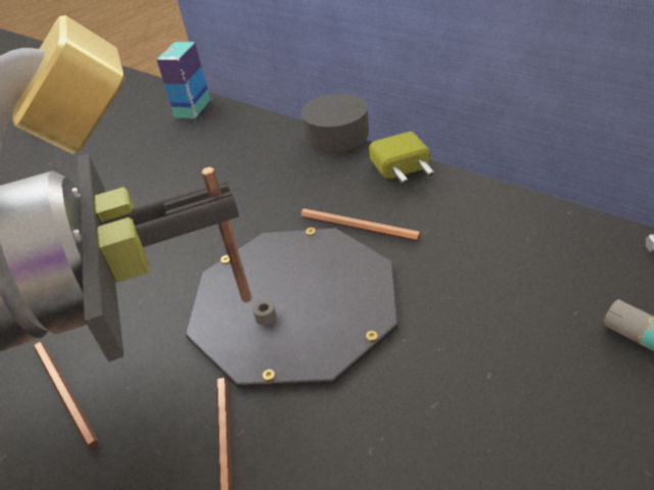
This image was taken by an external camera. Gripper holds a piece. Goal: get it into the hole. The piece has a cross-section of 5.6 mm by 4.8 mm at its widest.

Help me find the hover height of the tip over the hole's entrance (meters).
0.0077 m

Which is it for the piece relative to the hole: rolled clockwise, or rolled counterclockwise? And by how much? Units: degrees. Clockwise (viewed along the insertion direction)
Hard to tell from this view: somewhere between 9° clockwise and 22° counterclockwise. I'd look again from closer, or from another side.

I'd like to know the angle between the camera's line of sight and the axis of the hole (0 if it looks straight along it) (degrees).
44°

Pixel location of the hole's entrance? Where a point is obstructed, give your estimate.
[263, 307]

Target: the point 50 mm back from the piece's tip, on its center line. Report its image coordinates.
[223, 223]

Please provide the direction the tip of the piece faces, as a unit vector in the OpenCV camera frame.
[0.13, 0.77, 0.63]

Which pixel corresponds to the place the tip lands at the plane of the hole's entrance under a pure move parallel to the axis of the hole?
[250, 309]

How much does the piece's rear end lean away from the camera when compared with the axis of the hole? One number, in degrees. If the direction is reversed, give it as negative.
3

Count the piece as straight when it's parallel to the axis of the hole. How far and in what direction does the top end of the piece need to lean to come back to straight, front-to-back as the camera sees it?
3° toward the camera

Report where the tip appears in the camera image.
[247, 299]

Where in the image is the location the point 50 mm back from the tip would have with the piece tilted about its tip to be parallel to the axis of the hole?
[225, 226]

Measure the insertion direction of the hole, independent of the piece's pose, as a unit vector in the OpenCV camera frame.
[0.11, 0.74, 0.66]
